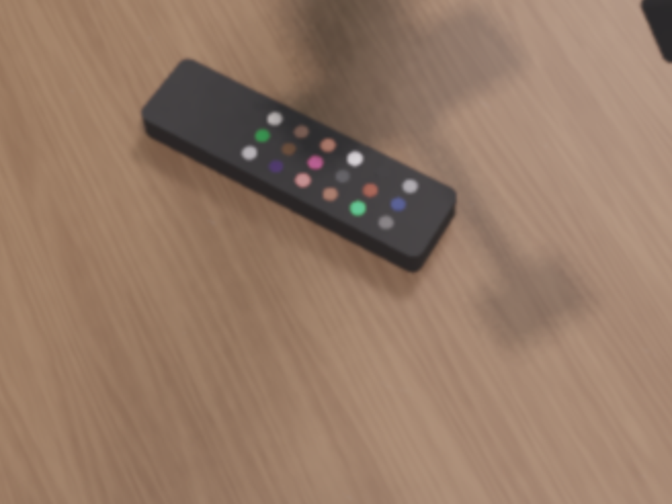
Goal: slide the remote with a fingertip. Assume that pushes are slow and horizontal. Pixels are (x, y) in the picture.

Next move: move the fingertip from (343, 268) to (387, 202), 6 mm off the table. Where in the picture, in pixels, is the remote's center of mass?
(296, 161)

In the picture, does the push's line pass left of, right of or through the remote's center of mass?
Right of it

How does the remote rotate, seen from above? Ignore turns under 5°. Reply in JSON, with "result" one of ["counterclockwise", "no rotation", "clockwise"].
{"result": "counterclockwise"}
